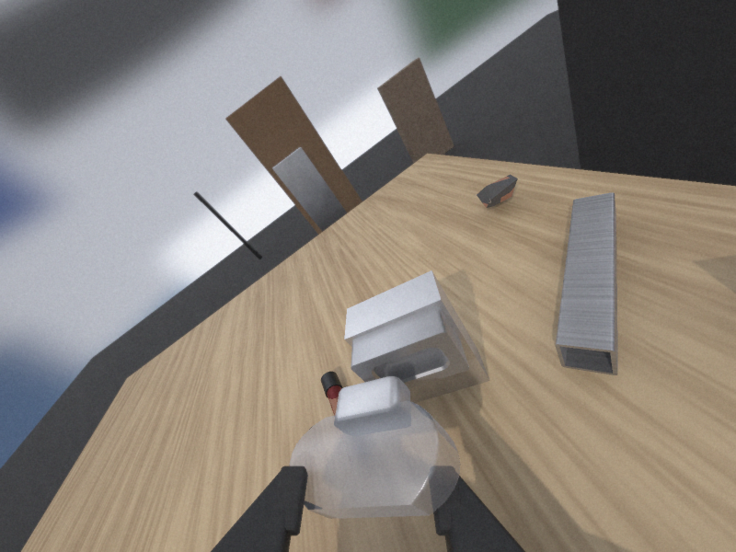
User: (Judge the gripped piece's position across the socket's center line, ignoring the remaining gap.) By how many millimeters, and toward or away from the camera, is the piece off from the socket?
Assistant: 5.9 mm away from the camera.

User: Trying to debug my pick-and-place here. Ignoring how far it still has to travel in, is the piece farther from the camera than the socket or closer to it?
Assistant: Farther

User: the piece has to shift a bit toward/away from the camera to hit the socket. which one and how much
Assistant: toward, 5.9 mm

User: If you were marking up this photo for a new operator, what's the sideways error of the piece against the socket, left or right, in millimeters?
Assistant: Left, 15.7 mm

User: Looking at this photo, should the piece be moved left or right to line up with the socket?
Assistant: It should be moved right.

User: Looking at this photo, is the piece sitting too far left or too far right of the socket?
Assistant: It's sitting too far left.

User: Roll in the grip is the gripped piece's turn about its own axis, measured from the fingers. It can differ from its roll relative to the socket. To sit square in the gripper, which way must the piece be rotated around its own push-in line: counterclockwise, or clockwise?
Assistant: It must be rotated clockwise, by 31 degrees.

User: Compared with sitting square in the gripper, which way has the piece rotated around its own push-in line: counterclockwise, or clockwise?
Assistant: It has rotated counterclockwise, by 31 degrees.

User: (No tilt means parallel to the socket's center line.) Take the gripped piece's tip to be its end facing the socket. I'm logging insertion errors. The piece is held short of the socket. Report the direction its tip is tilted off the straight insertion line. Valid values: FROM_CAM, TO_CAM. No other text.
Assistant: TO_CAM

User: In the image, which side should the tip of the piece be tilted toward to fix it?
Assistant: Left

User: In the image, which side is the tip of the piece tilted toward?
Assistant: Right

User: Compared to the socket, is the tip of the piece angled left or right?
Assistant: Right.
